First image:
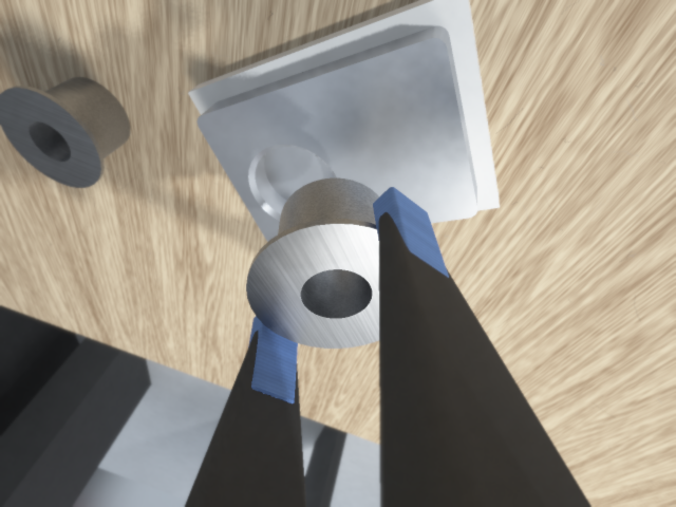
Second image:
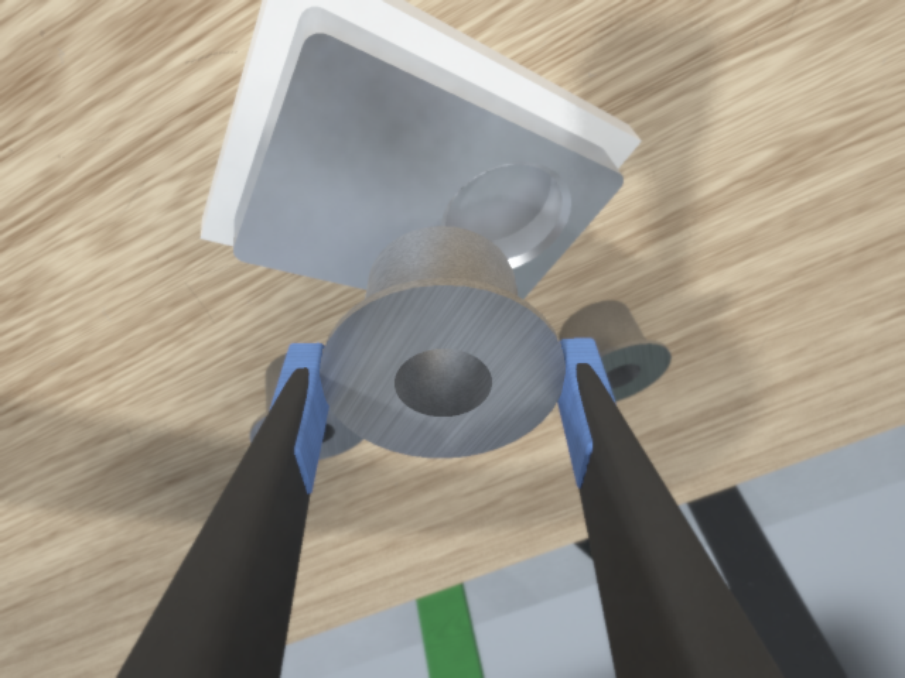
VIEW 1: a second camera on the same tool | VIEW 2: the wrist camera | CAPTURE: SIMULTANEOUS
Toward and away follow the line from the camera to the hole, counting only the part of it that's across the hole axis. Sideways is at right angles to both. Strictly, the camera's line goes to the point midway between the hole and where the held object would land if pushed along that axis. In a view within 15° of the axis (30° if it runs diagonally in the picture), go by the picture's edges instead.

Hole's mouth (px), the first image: (294, 189)
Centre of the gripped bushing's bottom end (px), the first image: (334, 225)
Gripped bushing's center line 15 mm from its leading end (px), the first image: (335, 257)
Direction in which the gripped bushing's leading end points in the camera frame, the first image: [-0.02, -0.66, 0.75]
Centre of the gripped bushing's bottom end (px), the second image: (441, 291)
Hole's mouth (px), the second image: (506, 222)
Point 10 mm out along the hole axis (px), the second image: (516, 245)
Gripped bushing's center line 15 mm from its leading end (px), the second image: (442, 334)
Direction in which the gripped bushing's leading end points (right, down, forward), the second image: [-0.02, -0.66, 0.75]
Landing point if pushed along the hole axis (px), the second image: (414, 200)
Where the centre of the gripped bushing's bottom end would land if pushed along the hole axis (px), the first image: (357, 169)

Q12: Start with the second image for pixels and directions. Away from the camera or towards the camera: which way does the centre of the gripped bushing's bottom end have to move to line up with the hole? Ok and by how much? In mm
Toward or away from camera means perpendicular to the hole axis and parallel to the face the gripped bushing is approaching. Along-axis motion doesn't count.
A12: 19.3 mm away

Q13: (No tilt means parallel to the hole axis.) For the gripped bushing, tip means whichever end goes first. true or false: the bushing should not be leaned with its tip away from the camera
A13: true

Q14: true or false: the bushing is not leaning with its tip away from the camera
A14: false

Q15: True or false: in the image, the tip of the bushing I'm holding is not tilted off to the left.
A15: True

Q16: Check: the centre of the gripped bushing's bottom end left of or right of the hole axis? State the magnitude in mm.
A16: 21.4 mm left

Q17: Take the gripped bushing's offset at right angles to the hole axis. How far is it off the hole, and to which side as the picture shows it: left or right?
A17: 21.4 mm to the left

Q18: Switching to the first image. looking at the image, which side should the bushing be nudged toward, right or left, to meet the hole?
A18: left

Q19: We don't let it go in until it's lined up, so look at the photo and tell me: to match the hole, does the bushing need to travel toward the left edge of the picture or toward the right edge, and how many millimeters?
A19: Toward the left edge, 18.1 mm
